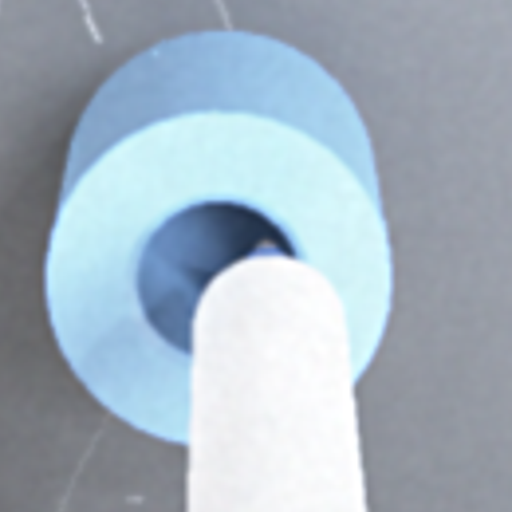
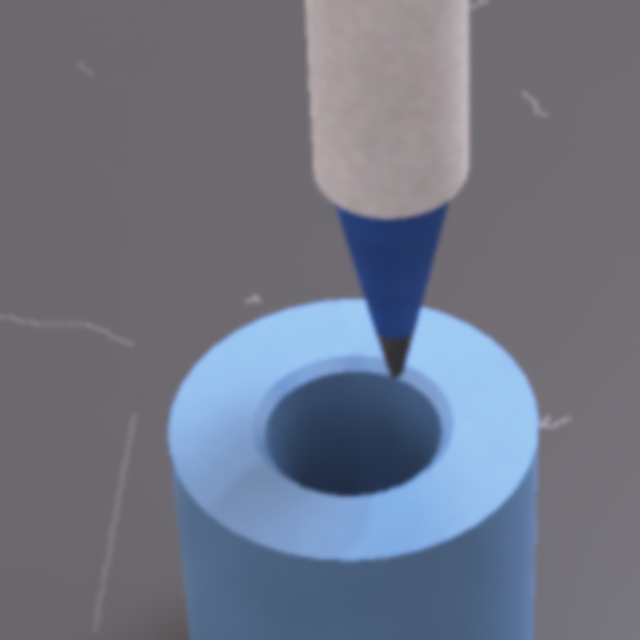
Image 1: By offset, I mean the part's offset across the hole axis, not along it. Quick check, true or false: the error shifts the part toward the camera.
True

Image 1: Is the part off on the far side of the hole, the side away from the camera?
No

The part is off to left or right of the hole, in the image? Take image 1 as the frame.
Right

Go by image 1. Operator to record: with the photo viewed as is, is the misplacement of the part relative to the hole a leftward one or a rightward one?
Rightward
